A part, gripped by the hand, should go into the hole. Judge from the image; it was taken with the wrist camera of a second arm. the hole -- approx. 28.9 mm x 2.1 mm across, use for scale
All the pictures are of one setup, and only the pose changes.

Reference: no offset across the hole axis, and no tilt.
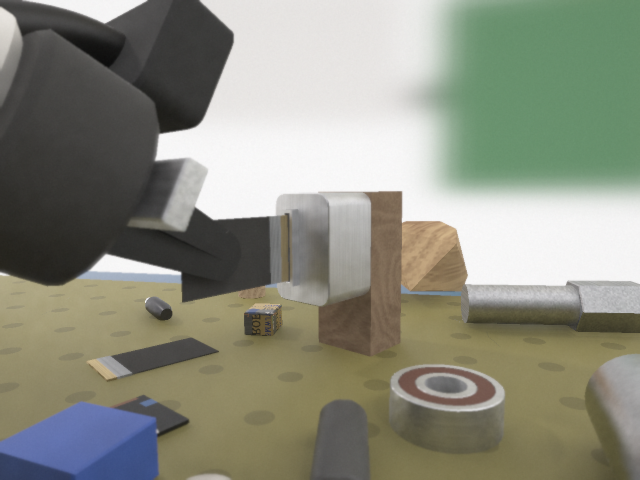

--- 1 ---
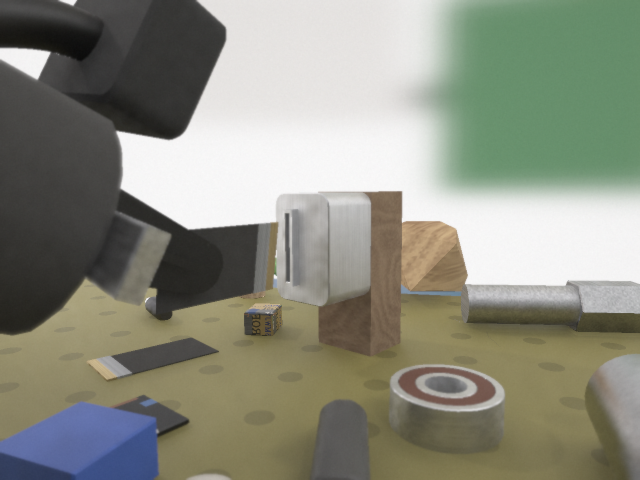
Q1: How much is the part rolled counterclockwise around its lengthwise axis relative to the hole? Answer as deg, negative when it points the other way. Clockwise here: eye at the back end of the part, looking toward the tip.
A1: -9

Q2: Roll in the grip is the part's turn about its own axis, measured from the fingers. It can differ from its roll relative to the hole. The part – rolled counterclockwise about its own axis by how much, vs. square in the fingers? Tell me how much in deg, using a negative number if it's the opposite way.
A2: 0

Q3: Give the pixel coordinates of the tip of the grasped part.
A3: (274, 255)

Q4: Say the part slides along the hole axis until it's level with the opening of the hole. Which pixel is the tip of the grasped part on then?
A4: (292, 253)

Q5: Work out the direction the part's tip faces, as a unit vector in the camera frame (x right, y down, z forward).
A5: [0.68, -0.10, 0.72]

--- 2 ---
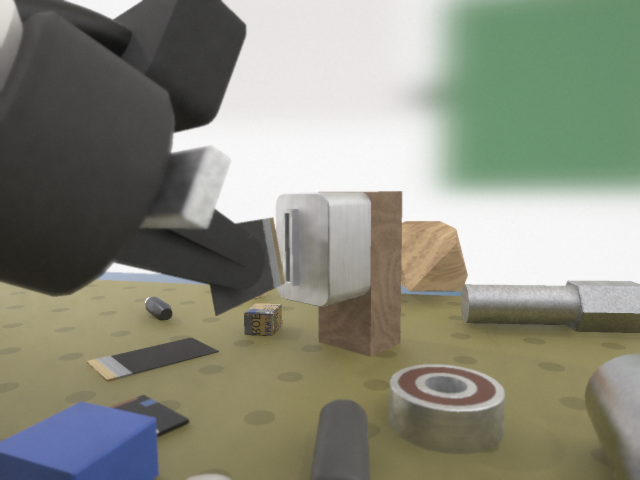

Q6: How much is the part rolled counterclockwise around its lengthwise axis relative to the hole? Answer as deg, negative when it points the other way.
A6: 9

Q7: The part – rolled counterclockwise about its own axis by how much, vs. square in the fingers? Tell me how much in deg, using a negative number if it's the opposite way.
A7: 7

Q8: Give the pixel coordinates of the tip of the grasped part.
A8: (278, 250)

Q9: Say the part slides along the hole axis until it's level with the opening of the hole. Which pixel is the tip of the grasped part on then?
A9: (287, 249)

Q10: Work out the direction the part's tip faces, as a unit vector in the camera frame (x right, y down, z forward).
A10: [0.35, -0.13, 0.93]

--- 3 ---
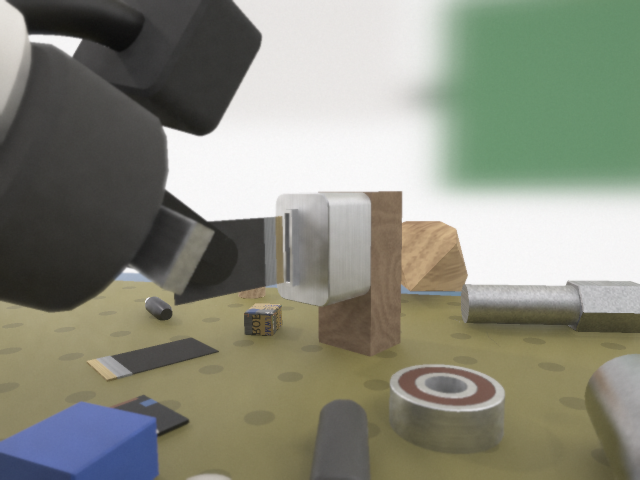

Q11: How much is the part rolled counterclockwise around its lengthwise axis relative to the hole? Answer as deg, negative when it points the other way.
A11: 0

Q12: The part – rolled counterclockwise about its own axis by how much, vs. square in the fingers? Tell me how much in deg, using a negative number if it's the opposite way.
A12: 14

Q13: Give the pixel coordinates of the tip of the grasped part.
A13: (282, 249)

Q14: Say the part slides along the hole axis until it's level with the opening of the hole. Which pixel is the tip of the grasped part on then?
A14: (287, 248)

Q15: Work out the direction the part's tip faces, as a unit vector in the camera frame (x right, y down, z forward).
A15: [0.67, -0.10, 0.74]

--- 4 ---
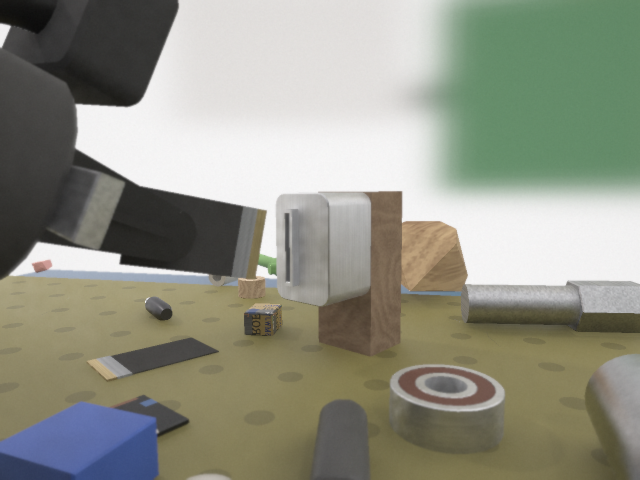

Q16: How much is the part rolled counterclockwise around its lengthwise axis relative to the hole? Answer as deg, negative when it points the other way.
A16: -2

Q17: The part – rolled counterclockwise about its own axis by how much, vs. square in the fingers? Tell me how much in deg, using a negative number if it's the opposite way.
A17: 4

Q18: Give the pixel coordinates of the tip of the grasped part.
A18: (260, 244)

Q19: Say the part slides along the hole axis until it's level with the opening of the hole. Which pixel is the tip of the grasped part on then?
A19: (287, 241)

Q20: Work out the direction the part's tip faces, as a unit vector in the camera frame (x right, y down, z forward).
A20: [0.85, 0.14, 0.50]

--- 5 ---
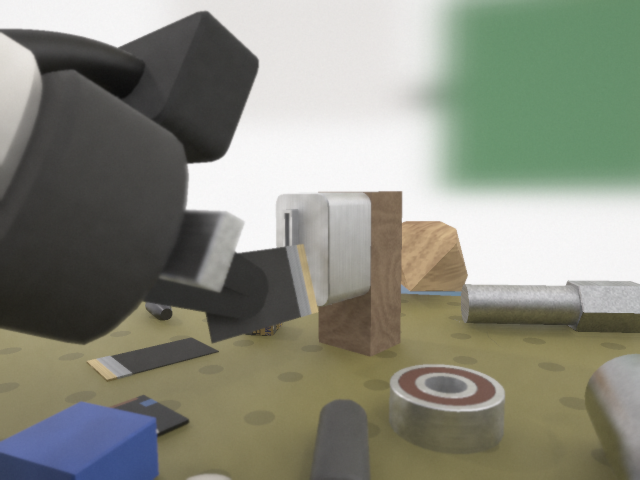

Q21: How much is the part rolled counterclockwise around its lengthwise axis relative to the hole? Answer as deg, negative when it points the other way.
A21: 16

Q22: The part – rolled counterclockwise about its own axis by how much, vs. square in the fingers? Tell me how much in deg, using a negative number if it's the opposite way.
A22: 16

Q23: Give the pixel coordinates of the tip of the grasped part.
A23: (310, 278)

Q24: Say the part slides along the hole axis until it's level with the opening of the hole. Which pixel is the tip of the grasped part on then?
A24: (312, 277)

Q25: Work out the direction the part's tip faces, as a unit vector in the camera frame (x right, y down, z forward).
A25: [0.66, -0.10, 0.74]

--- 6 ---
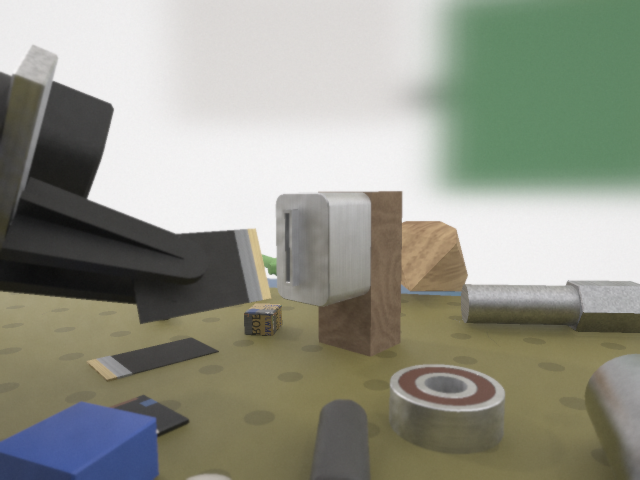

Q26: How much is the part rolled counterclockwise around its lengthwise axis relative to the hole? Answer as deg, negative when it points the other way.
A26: 19

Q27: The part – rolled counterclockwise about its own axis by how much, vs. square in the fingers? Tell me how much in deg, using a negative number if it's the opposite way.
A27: -26

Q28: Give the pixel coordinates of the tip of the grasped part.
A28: (262, 263)

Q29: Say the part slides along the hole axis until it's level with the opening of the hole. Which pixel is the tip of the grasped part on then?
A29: (295, 257)

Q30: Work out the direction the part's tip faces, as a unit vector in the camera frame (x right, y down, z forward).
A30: [0.72, -0.08, 0.69]

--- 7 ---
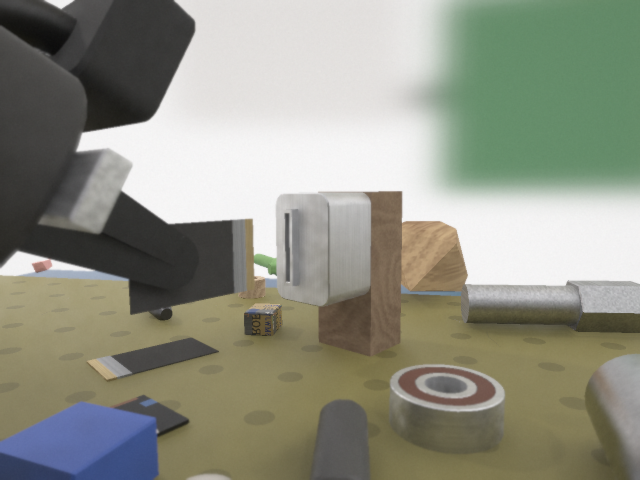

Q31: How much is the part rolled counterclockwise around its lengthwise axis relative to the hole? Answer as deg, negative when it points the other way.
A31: 0

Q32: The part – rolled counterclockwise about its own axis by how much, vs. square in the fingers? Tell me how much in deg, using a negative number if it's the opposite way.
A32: 1

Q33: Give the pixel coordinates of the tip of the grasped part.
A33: (253, 254)

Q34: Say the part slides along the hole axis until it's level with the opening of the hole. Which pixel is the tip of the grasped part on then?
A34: (287, 249)

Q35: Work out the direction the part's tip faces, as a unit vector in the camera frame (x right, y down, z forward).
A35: [0.66, -0.10, 0.74]
